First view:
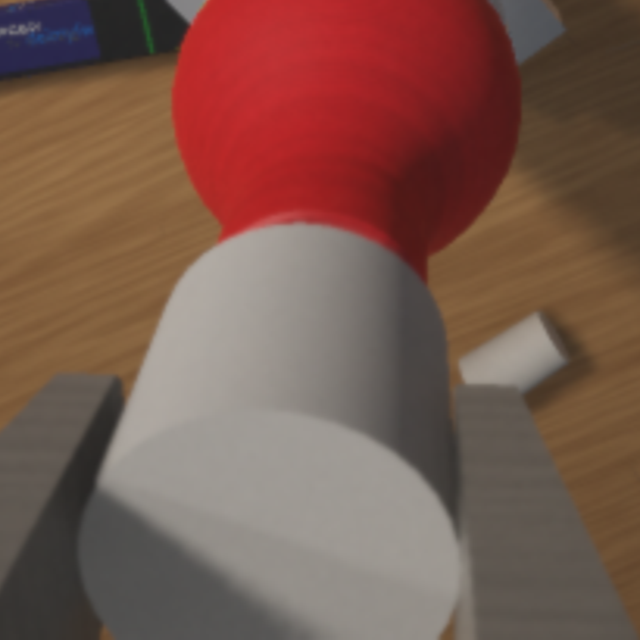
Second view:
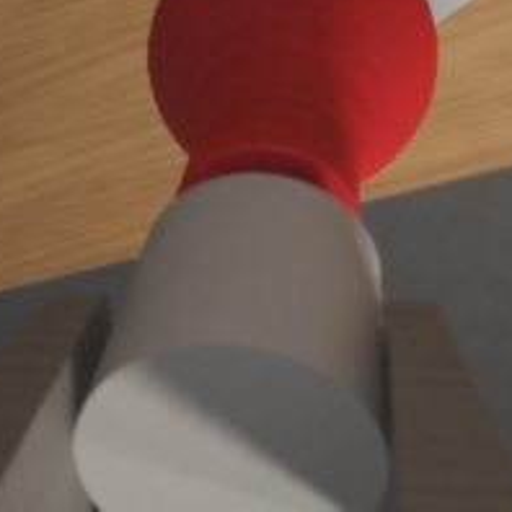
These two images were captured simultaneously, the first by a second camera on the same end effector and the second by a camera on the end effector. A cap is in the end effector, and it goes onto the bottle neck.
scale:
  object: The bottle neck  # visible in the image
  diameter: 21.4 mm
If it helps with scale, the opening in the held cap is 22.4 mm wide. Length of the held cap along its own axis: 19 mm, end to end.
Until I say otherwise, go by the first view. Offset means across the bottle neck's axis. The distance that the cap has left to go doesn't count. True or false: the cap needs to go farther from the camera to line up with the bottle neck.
True
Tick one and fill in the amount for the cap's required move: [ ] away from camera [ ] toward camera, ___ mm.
Away from camera, 0.8 mm
